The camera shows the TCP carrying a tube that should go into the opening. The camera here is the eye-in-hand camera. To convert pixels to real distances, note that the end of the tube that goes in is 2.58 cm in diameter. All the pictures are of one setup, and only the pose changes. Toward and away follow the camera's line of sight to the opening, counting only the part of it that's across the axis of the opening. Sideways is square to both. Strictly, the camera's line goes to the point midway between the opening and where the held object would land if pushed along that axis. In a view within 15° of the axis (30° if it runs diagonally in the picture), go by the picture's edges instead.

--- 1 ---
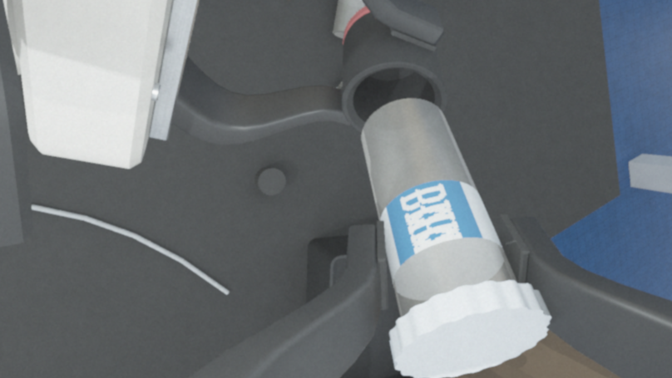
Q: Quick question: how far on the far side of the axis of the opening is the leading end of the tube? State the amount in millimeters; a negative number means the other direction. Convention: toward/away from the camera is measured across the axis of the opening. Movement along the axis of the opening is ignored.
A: -3.3

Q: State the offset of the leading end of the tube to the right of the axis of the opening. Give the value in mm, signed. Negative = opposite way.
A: +2.1

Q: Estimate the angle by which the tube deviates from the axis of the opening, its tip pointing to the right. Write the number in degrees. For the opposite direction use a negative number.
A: -8

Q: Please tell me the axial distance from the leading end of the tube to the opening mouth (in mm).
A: 15.0

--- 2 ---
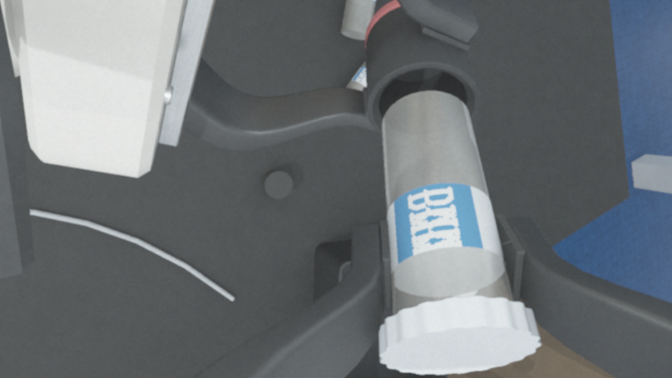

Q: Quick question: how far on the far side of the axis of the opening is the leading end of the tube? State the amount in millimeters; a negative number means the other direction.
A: 0.0

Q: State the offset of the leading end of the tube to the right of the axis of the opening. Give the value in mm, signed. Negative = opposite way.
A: 0.0

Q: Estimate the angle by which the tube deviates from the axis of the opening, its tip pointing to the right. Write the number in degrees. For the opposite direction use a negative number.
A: 0

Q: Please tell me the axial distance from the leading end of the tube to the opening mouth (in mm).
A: 5.5

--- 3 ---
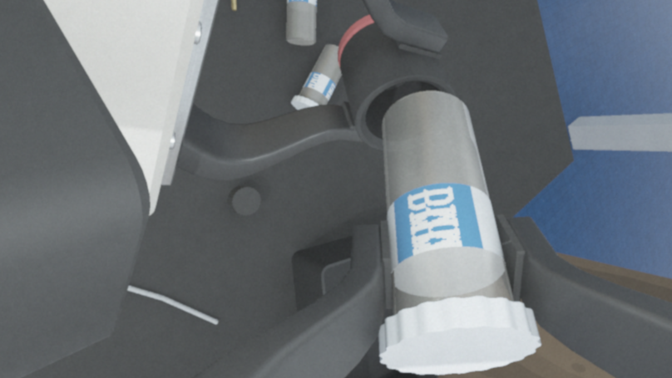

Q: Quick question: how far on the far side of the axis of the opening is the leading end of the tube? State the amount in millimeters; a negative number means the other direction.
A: -8.2

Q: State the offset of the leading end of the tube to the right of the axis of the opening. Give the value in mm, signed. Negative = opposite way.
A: +4.8

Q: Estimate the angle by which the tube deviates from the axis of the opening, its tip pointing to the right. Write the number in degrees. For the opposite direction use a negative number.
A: +10

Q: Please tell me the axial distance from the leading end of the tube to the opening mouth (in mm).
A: 11.8

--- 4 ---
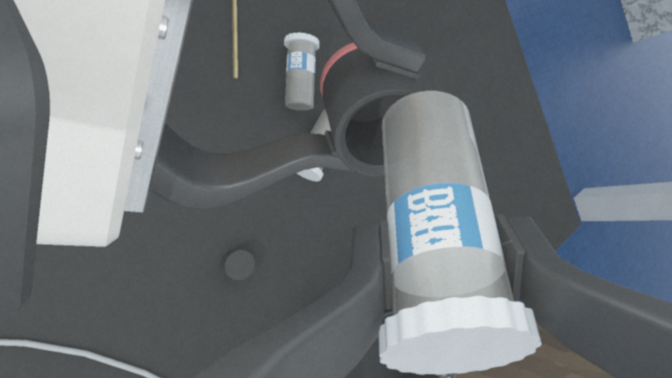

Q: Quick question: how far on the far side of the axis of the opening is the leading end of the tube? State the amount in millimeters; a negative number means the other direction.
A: -6.1

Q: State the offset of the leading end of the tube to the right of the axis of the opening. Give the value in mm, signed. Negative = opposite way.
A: +12.4

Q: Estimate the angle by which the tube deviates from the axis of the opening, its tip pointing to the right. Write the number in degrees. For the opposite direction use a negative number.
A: +14

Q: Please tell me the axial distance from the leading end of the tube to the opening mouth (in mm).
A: 8.7

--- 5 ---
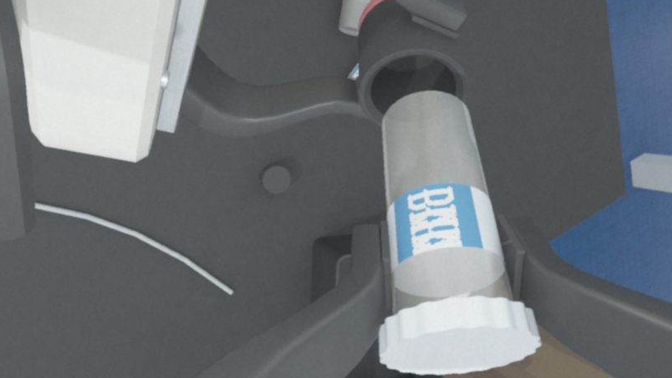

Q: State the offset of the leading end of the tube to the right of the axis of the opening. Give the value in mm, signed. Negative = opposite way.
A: +2.4

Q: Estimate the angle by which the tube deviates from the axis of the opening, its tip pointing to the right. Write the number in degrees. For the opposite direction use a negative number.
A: 0

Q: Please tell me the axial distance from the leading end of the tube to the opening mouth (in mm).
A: 11.6

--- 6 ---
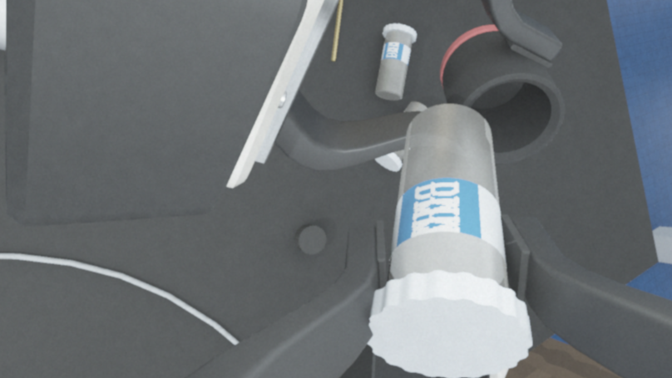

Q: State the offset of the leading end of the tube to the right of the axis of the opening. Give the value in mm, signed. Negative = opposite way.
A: -19.0

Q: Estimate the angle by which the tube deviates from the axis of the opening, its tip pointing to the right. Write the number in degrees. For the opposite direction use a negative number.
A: +8

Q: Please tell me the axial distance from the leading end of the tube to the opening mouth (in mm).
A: 4.2

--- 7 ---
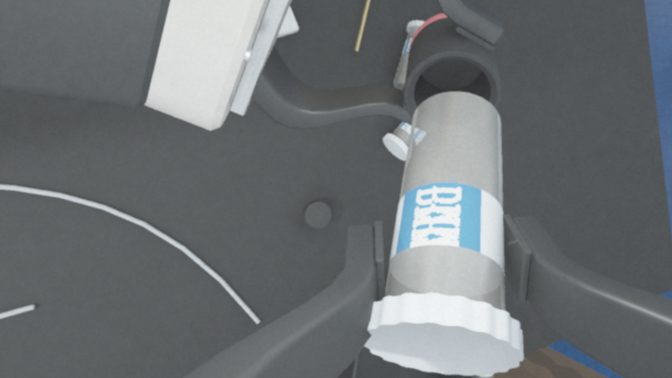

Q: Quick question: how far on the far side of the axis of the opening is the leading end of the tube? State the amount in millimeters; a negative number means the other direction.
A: -7.1

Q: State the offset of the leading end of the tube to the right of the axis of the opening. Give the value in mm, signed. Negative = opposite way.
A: +1.0

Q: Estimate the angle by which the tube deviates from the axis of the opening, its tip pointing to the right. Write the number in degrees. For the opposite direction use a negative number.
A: +4

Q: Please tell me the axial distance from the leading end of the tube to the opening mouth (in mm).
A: 26.6
